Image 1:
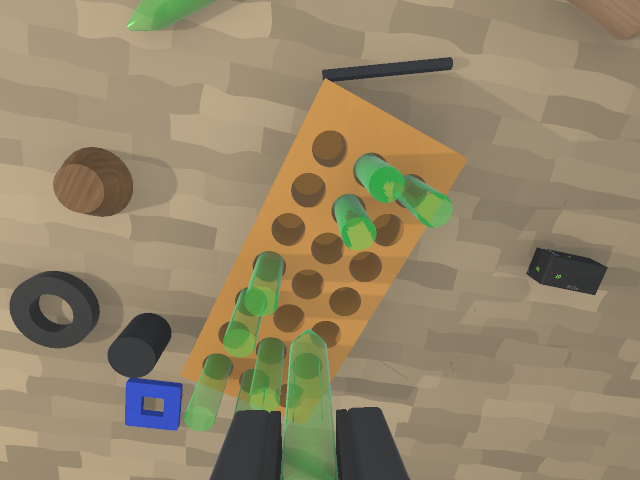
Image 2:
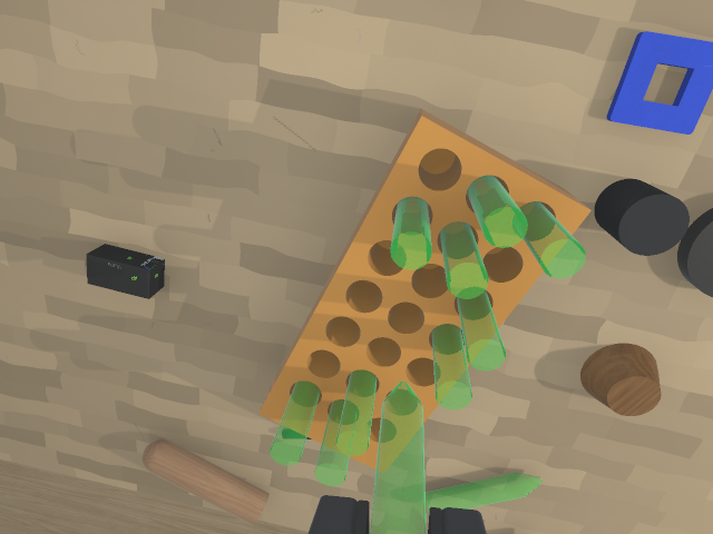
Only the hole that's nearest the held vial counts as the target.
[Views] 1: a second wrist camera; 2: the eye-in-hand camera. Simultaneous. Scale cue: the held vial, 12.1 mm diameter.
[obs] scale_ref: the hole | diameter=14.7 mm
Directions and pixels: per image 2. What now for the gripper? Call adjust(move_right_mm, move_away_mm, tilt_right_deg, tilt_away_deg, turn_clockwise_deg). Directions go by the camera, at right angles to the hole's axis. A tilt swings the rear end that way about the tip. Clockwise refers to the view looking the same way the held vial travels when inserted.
adjust(0.0, -0.1, 0, 0, 0)

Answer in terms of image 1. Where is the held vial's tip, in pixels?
[308, 332]

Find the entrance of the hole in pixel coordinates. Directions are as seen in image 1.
[307, 284]

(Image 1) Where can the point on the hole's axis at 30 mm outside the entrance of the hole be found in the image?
[308, 316]

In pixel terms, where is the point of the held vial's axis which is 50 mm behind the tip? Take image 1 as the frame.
[309, 444]

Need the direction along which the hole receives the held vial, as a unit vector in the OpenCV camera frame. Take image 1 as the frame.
[-0.03, -0.30, 0.95]

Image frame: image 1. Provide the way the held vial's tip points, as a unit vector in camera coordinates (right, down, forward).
[-0.03, -0.30, 0.95]

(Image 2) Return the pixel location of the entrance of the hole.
[406, 318]

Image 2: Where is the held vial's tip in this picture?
[403, 384]

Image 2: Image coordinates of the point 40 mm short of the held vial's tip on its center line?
[399, 493]

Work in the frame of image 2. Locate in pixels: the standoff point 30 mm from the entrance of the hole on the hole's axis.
[404, 362]

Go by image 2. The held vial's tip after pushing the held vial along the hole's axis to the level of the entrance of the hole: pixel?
[406, 318]

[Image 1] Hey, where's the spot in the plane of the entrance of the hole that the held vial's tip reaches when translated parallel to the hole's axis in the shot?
[307, 284]
